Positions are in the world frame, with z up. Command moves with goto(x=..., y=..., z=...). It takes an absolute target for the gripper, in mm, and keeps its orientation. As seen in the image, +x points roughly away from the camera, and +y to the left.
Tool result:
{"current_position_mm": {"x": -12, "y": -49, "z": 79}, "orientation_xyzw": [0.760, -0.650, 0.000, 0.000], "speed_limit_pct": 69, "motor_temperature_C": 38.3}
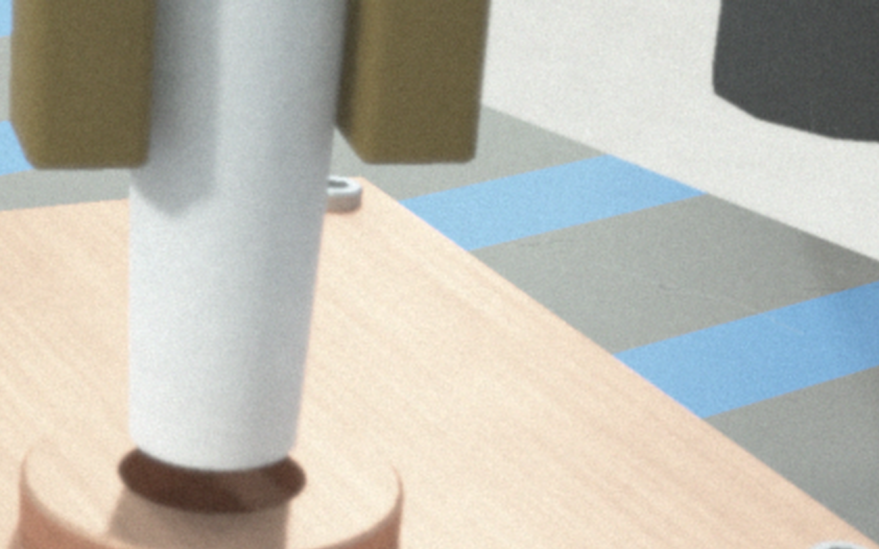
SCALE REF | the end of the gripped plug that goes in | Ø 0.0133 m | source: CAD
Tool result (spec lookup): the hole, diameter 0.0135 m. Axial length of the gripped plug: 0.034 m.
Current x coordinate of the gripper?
-12
